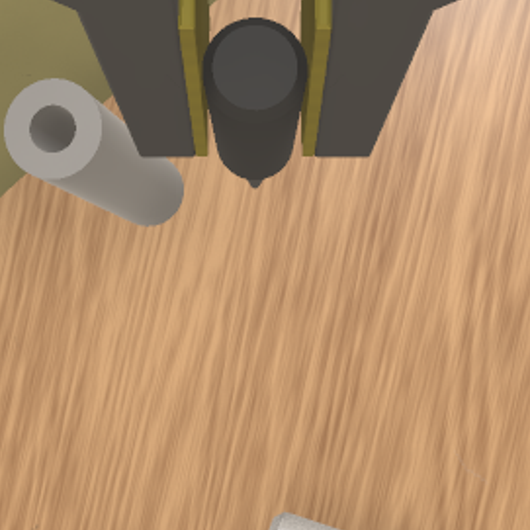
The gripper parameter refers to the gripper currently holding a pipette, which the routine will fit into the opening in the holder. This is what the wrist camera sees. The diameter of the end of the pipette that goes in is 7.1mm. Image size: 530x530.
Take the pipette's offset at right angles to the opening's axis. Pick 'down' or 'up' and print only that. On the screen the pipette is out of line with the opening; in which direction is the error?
down
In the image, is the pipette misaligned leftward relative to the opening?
No
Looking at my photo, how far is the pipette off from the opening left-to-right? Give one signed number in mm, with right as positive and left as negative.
+35.6 mm
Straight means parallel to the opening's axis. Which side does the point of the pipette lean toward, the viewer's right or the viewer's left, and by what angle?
The viewer's left, 7°
